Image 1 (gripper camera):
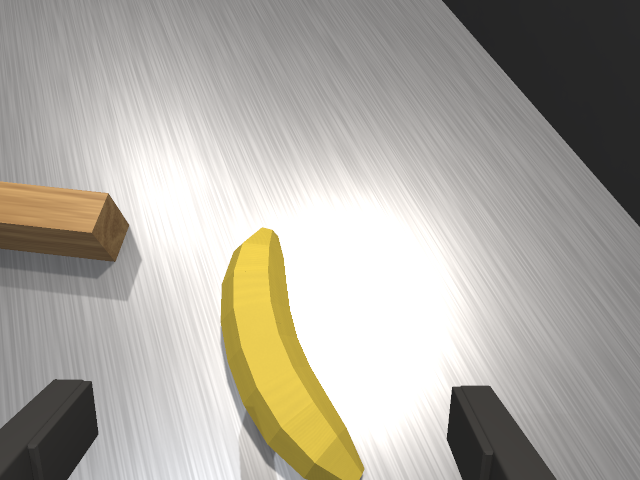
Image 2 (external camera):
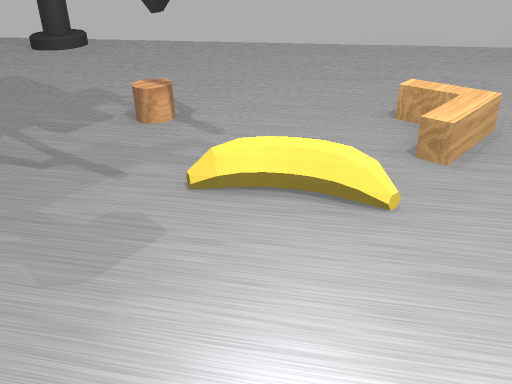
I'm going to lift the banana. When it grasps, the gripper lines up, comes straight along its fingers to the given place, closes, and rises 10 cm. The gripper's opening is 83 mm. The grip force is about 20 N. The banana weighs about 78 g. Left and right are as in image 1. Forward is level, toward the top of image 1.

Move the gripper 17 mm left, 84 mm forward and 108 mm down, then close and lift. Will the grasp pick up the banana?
Yes
